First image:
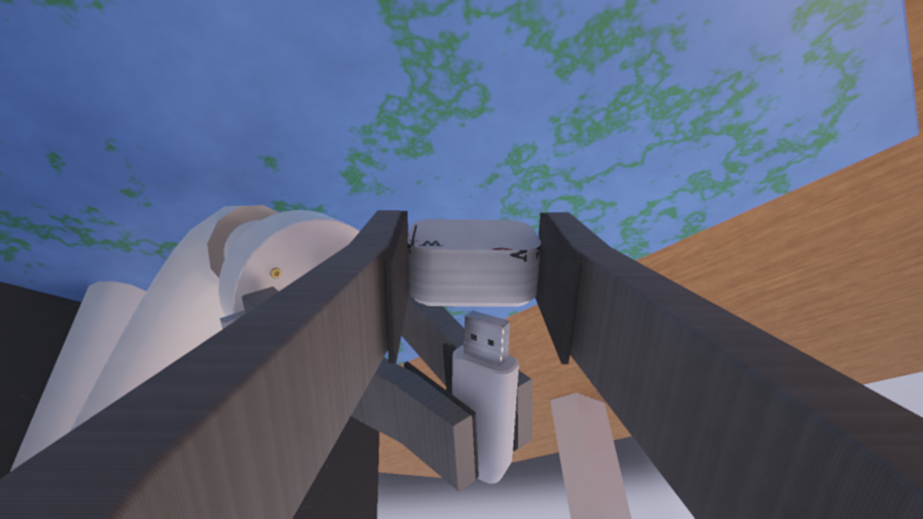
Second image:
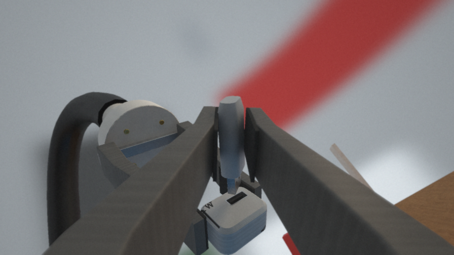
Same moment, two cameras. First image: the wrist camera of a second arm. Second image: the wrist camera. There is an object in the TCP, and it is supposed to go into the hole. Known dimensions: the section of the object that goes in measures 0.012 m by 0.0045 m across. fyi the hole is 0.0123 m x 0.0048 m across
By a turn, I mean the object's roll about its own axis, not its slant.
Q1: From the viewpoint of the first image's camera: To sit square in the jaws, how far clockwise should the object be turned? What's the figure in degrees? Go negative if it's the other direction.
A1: 19
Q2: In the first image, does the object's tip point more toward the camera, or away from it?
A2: toward
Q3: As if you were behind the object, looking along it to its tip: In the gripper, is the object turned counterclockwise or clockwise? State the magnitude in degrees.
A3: clockwise, 19°
